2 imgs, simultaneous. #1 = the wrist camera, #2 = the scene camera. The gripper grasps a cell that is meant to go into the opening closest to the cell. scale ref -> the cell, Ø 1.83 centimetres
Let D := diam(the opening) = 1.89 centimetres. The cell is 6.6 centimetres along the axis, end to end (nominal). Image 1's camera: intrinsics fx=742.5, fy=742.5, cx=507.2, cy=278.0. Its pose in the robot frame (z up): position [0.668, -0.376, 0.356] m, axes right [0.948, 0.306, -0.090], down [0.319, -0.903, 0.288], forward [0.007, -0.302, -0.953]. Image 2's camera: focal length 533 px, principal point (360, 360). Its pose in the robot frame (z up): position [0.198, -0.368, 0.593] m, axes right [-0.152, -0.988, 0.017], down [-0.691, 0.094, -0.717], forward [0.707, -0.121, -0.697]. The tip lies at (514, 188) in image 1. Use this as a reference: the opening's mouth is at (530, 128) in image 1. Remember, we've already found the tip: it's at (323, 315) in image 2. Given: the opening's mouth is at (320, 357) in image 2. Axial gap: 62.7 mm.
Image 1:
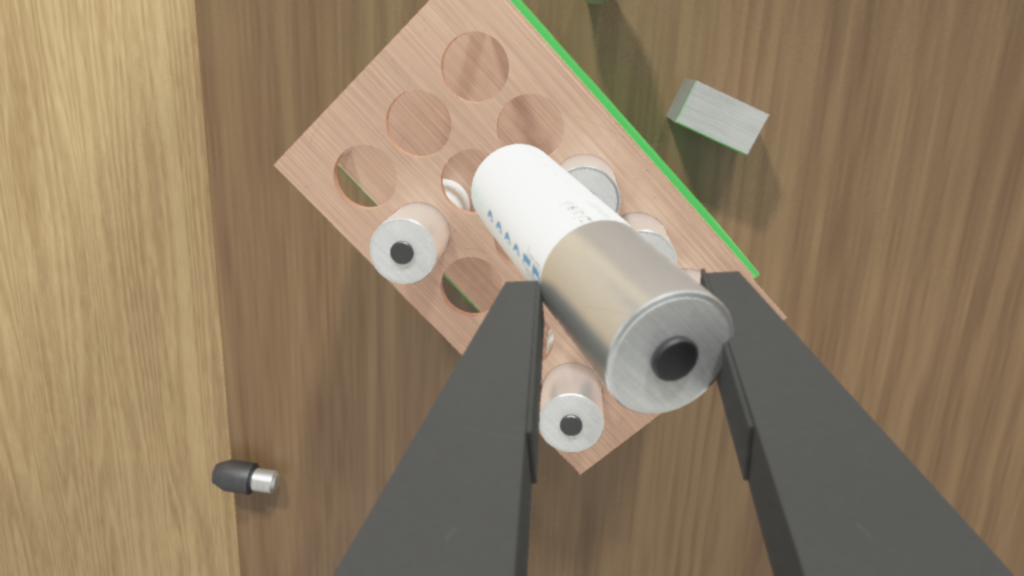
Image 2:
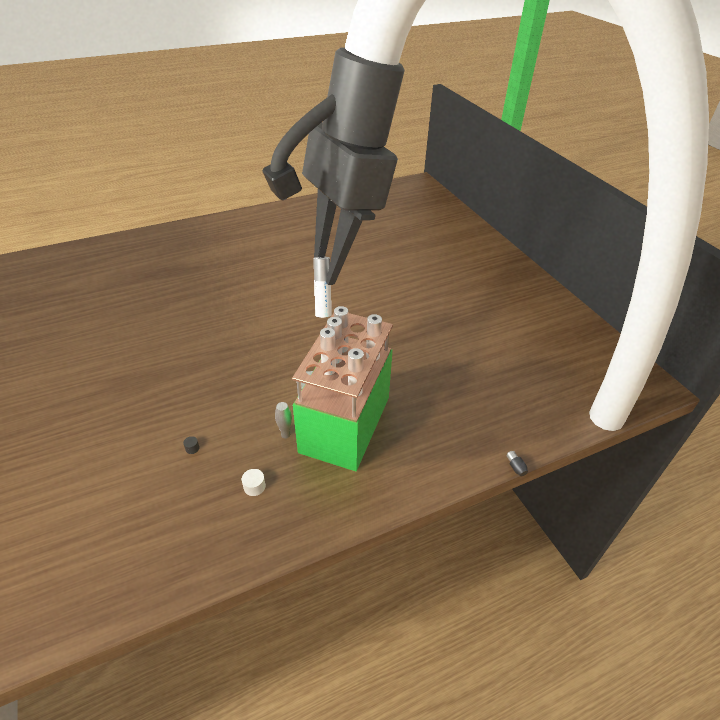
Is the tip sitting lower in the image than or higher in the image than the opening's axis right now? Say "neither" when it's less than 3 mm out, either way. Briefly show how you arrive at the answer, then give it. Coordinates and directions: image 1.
Tip at (514, 188), opening at (530, 128)
Gap along the axis ≈ 62.7 mm
Pushed straight in, it lands at (532, 149)
Its miss has a component of 21.5 px down in the image
Scale that way ≈ 3.6 px/mm
Offset = 21.5 / 3.6 = 6.0 mm
Answer: Lower
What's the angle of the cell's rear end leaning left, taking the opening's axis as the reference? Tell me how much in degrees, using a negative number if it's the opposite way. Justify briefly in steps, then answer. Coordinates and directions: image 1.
Tip at (514, 188)
50 mm back along its center line: (621, 301)
If it were straight, that would be at (485, 251)
The difference has a component of 136.5 px right
At about 7.12 px/mm, that's 136.5 / 7.12 = 19.2 mm
Its rear end leans asin(19.2 / 50) = 23° that way, so its tip points left
Answer: -23
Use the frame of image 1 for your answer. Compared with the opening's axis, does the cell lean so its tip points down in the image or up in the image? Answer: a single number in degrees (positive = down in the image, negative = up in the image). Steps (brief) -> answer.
Tip at (514, 188)
50 mm back along its center line: (621, 301)
If it were straight, that would be at (485, 251)
The difference has a component of 56.6 px down in the image
At about 6.81 px/mm, that's 56.6 / 6.81 = 8.3 mm
Its rear end leans asin(8.3 / 50) = 10° that way, so its tip points up in the image
Answer: -10
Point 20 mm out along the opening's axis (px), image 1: (525, 135)
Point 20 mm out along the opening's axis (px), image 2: (320, 345)
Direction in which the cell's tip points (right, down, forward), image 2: [0.01, 0.94, 0.33]
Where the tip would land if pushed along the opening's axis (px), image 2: (325, 355)
